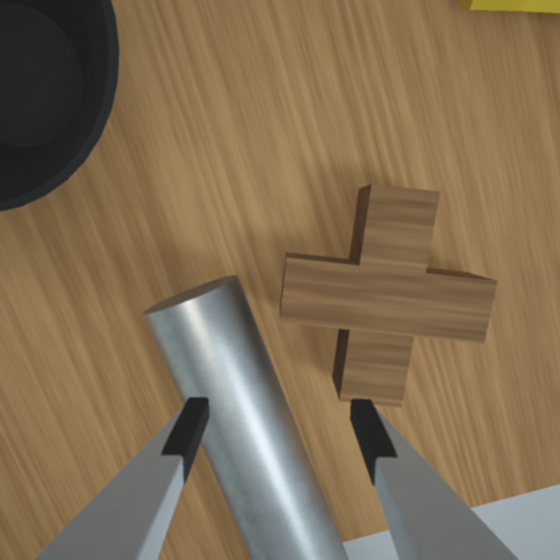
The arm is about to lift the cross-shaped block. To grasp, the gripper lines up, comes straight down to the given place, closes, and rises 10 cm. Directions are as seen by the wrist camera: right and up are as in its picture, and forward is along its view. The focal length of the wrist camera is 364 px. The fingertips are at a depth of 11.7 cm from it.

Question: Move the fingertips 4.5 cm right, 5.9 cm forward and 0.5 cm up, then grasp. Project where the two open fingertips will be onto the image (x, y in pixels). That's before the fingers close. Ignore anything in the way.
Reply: [326, 355] and [419, 356]

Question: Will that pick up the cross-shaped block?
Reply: Yes.

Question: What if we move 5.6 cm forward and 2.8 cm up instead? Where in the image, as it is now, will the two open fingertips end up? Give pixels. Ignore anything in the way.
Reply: [232, 306] and [327, 307]

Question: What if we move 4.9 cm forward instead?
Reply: [230, 370] and [329, 371]

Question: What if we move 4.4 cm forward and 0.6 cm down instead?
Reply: [229, 386] and [330, 387]

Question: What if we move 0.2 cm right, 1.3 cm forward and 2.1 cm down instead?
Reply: [221, 453] and [347, 454]

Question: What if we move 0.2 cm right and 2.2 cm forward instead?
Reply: [227, 387] and [345, 388]

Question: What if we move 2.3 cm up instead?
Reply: [209, 335] and [349, 337]

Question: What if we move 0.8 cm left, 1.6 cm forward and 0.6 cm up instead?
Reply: [196, 375] and [320, 376]
